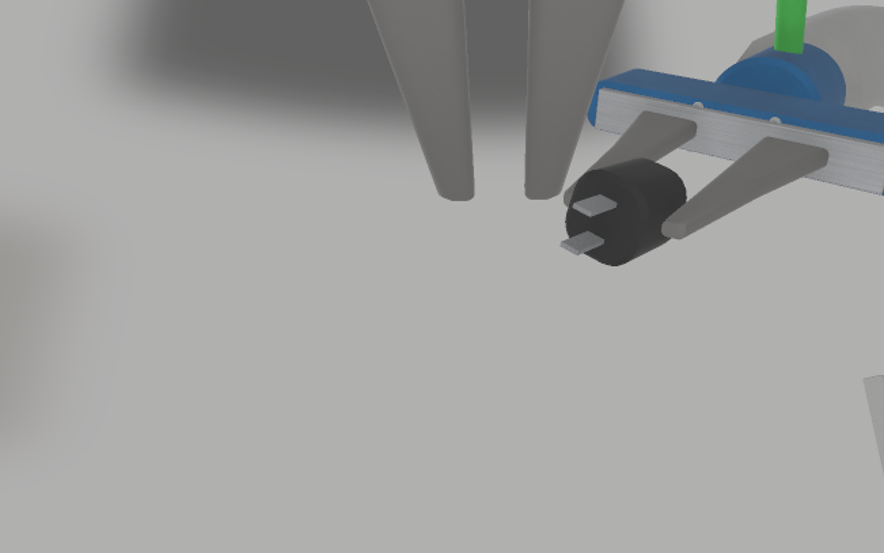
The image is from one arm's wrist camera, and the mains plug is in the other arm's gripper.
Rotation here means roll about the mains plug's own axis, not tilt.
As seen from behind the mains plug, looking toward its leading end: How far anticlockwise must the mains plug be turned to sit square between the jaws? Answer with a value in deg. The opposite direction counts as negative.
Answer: -9
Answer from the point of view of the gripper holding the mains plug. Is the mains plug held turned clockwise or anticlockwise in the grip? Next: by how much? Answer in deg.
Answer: anticlockwise, 9 degrees
